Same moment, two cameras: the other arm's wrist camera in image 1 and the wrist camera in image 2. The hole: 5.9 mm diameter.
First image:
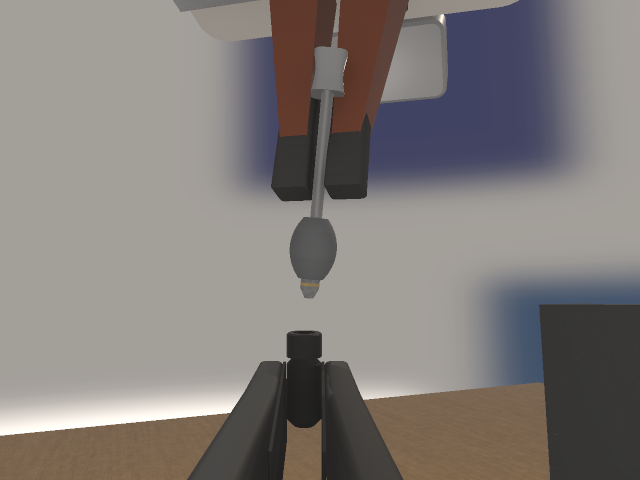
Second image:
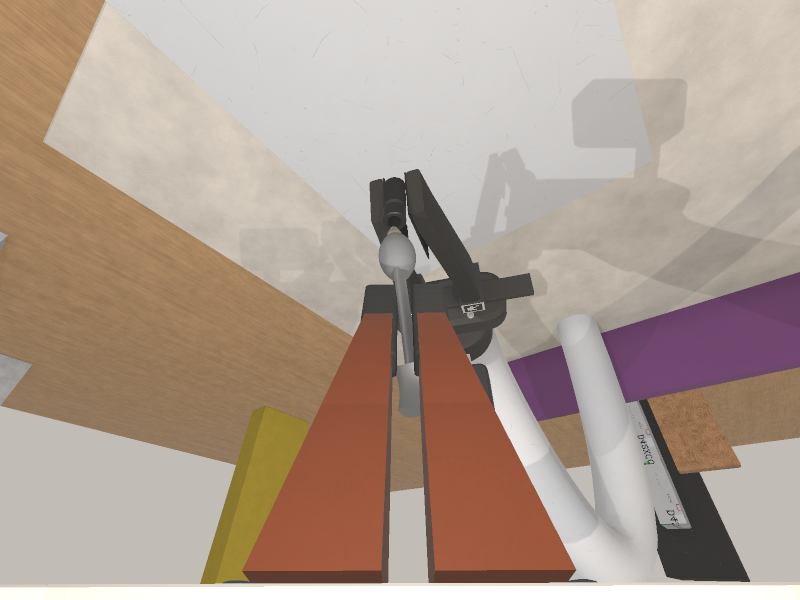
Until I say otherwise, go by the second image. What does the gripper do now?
Swing the held insert's rear end 6 deg to the left, pivoting on its tip. Move the held insert 4.4 mm further from the camera. Then push it straight in.
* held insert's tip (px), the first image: (308, 297)
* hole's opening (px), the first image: (304, 332)
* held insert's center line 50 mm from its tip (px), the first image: (325, 115)
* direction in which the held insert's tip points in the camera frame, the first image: [-0.09, 1.00, 0.00]
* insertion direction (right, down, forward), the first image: [0.00, 1.00, -0.05]
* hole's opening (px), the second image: (394, 221)
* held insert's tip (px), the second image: (393, 228)
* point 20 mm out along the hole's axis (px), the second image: (394, 260)
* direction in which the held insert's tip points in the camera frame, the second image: [-0.10, -0.82, 0.56]
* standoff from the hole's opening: 8.7 mm
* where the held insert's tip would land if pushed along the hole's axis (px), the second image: (393, 212)
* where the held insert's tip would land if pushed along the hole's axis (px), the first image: (308, 330)
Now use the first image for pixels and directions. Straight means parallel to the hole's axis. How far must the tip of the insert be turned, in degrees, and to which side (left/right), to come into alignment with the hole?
5 degrees, right
